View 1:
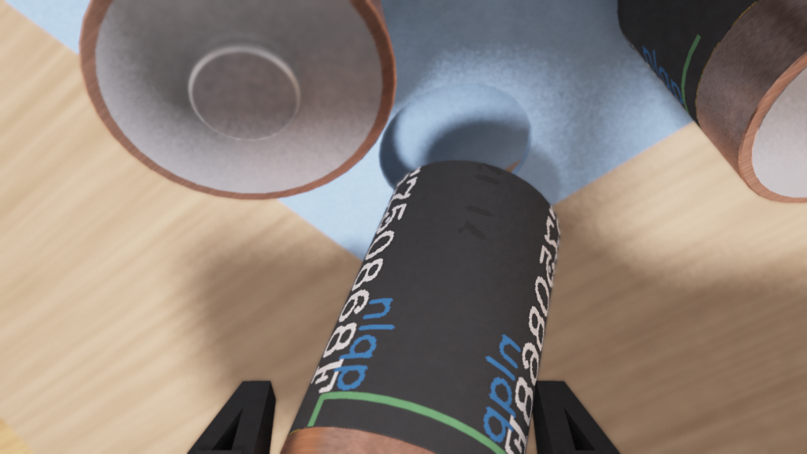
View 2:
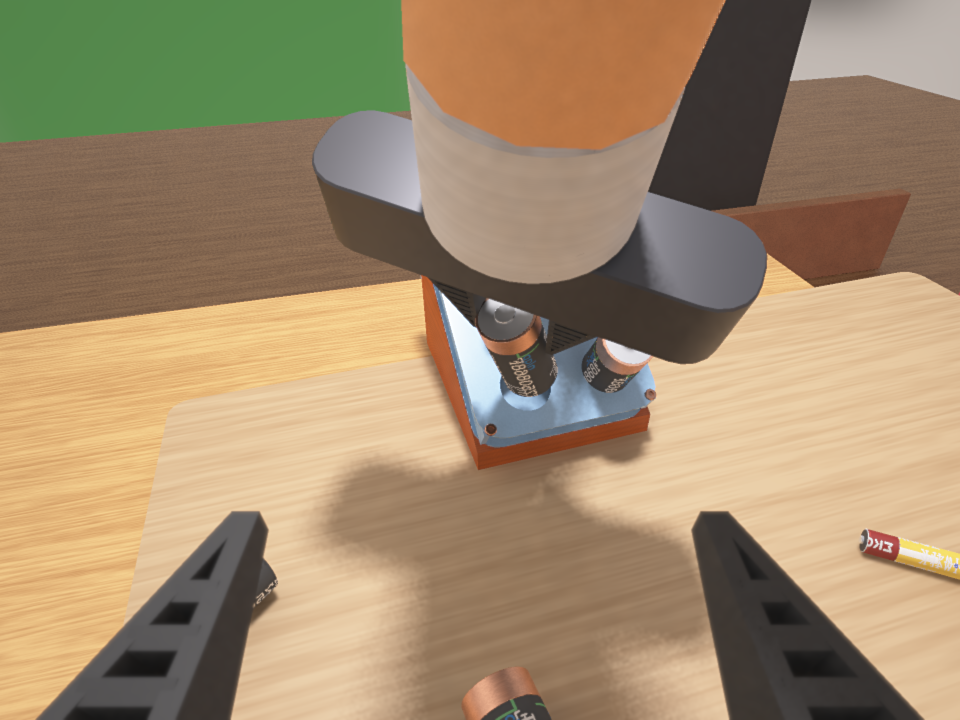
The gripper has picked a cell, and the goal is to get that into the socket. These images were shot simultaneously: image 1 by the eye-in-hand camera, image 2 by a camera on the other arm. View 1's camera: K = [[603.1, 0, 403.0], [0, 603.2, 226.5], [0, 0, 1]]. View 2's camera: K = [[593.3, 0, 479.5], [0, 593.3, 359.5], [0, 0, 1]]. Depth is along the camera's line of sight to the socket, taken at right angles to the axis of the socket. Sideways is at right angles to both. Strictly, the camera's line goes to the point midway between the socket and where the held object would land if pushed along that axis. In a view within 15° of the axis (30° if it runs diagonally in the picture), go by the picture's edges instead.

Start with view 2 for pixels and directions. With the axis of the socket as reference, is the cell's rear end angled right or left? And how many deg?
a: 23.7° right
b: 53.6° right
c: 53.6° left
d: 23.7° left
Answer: d

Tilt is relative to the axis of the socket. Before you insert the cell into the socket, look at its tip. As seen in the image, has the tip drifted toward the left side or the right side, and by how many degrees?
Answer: The right side, 23.7 degrees

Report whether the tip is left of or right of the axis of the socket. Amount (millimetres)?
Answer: 1 mm left

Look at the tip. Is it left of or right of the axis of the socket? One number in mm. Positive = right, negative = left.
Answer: -1

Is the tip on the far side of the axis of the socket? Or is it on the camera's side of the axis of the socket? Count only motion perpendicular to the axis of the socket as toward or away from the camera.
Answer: Camera's side

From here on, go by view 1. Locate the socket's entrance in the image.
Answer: [455, 151]

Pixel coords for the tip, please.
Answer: [472, 225]

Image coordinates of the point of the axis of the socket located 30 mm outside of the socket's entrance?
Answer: [499, 286]

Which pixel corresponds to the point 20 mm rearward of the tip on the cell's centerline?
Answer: [439, 334]

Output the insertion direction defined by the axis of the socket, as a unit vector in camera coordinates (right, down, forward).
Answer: [-0.13, -0.70, 0.70]

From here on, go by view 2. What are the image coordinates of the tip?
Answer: [530, 372]

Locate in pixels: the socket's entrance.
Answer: [525, 385]

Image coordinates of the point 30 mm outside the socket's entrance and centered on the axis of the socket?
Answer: [538, 361]

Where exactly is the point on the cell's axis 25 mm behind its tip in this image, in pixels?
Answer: [519, 346]

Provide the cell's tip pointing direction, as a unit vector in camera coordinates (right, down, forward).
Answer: [0.28, 0.49, 0.83]

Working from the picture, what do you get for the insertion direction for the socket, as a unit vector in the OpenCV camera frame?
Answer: [-0.13, 0.40, 0.91]

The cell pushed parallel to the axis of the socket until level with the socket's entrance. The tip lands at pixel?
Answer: [523, 386]

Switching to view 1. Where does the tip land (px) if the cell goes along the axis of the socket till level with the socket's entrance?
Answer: [450, 154]

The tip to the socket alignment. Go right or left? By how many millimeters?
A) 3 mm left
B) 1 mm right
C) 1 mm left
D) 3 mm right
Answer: B
